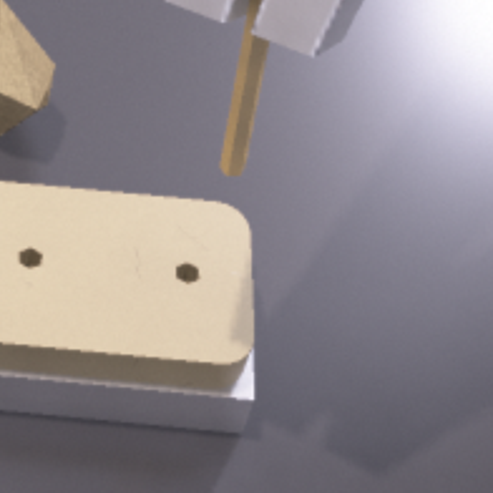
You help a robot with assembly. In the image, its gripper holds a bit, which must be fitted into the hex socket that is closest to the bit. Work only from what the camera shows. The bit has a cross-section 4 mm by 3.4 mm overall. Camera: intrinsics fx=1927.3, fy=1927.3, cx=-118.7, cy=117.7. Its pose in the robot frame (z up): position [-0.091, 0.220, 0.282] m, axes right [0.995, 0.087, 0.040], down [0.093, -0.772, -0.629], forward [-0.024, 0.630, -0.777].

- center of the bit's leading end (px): [232, 168]
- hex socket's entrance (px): [187, 273]
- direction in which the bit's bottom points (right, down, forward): [0.03, 0.62, 0.78]
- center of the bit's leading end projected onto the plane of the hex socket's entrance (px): [200, 276]
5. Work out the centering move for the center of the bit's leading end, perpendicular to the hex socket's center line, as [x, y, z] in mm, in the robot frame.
[-2.0, 0.4, 0.0]
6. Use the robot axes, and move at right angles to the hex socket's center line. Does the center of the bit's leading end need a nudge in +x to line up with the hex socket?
no
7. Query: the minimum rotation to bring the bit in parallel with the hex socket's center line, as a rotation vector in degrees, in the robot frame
[-1, 4, 0]
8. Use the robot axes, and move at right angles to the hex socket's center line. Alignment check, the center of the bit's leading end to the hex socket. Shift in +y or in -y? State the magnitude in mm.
0 mm
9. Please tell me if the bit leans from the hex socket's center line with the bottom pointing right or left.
right
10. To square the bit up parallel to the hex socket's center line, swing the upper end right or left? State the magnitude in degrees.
right, 4 degrees
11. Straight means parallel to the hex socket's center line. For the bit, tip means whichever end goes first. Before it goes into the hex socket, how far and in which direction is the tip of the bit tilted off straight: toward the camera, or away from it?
2° away from the camera
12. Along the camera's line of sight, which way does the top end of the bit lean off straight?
Toward the camera
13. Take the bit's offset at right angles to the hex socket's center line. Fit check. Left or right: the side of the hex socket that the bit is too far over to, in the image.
Right
